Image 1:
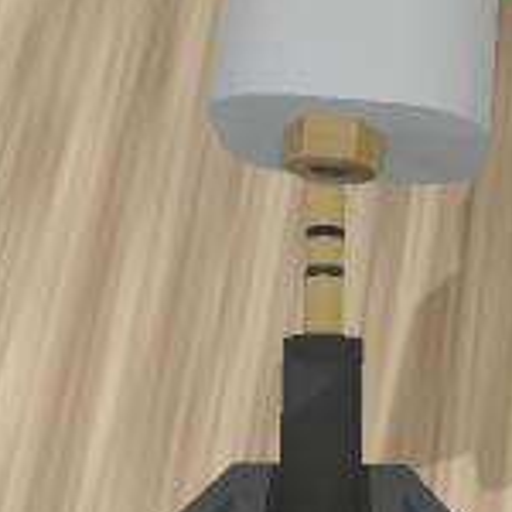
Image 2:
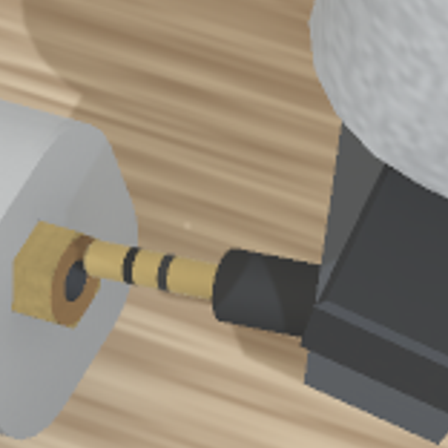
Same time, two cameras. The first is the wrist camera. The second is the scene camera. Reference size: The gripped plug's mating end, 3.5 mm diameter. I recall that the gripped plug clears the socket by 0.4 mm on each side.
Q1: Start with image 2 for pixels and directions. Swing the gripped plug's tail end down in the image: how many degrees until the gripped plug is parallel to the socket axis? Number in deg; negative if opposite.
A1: +4
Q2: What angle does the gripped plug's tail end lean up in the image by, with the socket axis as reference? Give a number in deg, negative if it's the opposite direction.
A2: +4
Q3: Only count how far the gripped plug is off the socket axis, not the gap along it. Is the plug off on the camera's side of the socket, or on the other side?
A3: the camera's side
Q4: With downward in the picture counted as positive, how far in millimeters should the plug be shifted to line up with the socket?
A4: +2.5 mm
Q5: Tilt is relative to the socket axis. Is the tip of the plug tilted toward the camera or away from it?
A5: toward
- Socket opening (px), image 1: (330, 170)
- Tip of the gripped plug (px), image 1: (325, 185)
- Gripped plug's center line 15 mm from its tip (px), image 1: (322, 351)
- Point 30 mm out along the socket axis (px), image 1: (293, 502)
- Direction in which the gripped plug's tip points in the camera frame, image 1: [0.01, -0.92, 0.39]
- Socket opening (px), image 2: (75, 280)
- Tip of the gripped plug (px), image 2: (89, 256)
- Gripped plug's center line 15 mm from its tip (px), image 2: (237, 286)
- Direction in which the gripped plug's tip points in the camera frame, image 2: [-0.96, -0.20, 0.18]
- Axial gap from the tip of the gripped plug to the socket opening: 2.7 mm
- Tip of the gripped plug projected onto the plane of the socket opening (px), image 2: (64, 249)
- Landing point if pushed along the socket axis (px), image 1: (329, 157)
